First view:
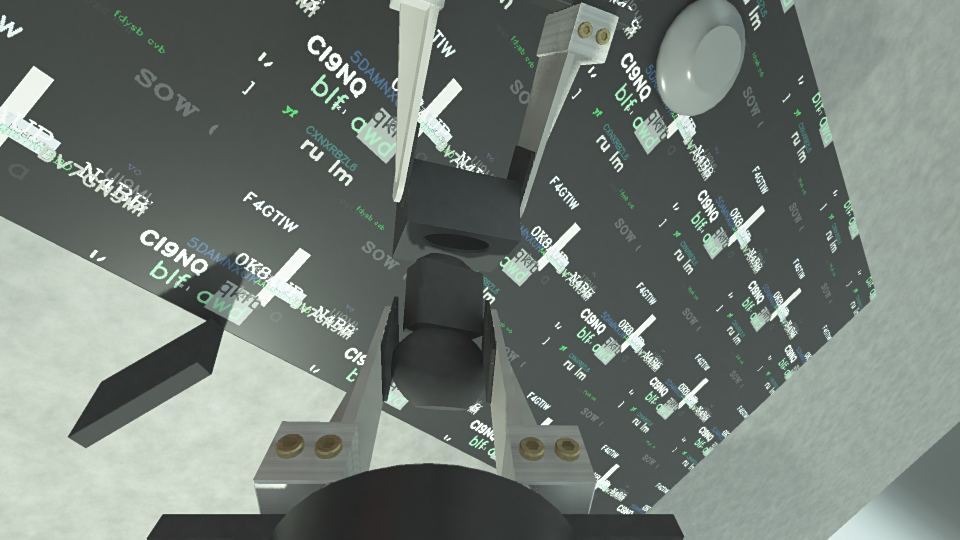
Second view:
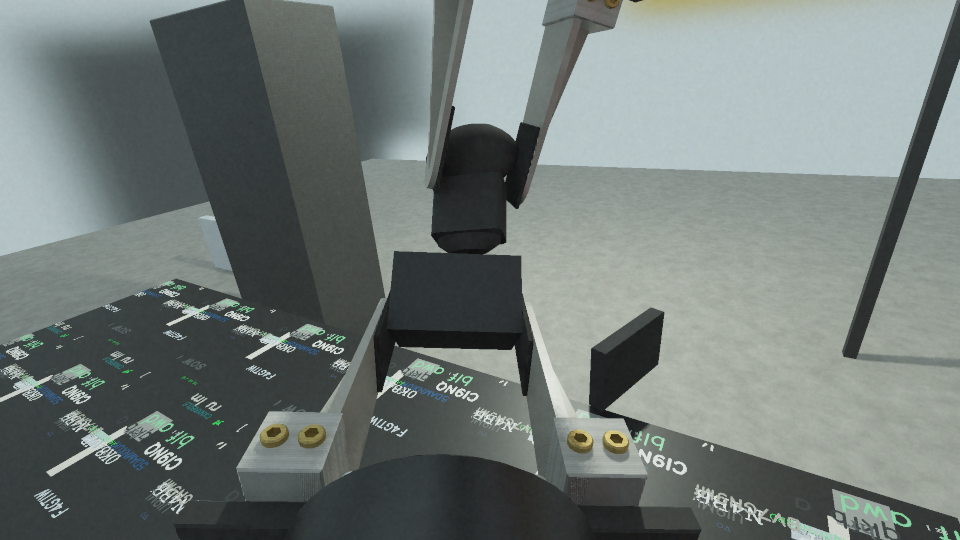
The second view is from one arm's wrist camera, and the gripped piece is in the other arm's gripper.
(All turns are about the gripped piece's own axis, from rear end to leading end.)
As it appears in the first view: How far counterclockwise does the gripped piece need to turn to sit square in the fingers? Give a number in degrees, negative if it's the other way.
30

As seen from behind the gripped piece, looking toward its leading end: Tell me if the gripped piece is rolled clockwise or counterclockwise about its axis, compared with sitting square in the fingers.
Clockwise

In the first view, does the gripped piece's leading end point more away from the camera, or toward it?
Away

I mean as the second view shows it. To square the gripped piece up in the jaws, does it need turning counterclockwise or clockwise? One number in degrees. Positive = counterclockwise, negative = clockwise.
-30
